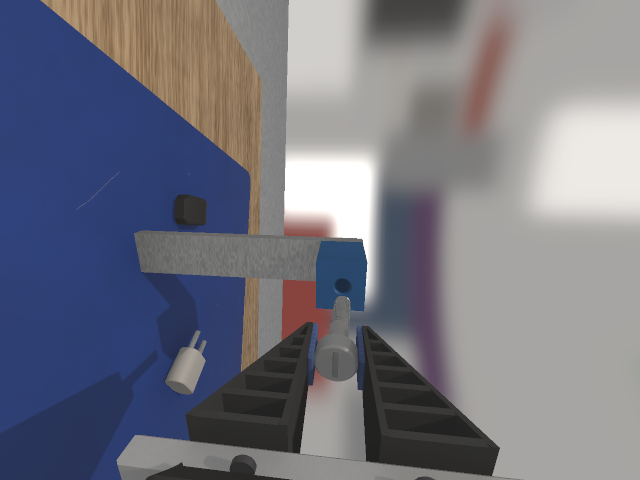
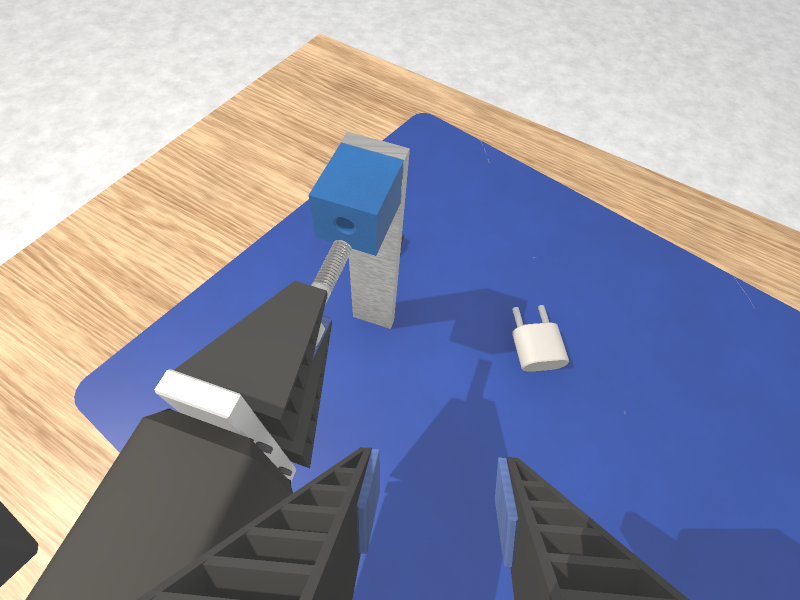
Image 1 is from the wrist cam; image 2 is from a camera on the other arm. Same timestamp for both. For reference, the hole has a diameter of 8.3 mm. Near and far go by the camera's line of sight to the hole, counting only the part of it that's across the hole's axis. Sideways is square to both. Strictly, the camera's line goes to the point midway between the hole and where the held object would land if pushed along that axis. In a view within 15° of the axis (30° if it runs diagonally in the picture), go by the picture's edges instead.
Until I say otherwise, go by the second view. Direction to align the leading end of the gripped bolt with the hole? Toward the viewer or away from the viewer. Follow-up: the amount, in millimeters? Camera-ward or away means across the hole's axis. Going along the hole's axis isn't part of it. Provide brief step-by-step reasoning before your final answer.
The second view: tip at (343, 245), hole at (344, 225)
The first view: tip at (342, 302), hole at (342, 286)
Let g be the gap along the axis, d the offset away from the second view's camera, and s the offset to the right in the second view
s ≈ 3.2 mm
In the second view it looks 7.1 mm out along the axis: 0.81 g + 0.58 d - 0.01 s = 7.1
In the first view it looks 0.2 mm across the axis (right is positive): -0.93 d - 0.36 s = 0.2
Solving: g = 9.8 mm, d = -1.5 mm
=> away, 1.5 mm

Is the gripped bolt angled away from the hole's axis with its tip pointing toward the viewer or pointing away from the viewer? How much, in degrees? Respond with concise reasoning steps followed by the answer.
If it were straight, the gripped bolt would be seen about 57° from end-on
It's seen about 60° from end-on
Its back end leans 60 - 57 = 3° away from the viewer, so its tip points toward the viewer
=> toward, 3°
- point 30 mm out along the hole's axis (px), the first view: (342, 320)
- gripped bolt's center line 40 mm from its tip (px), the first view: (335, 362)
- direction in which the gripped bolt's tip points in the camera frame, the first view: [0.16, -0.27, 0.95]
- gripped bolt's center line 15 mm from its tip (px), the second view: (327, 276)
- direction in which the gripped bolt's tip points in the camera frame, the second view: [0.33, -0.83, 0.45]
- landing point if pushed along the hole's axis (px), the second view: (352, 227)
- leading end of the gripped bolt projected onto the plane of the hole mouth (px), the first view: (342, 292)

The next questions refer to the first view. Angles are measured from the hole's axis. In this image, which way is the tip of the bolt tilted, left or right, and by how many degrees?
Right, 3 degrees

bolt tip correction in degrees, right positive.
-3
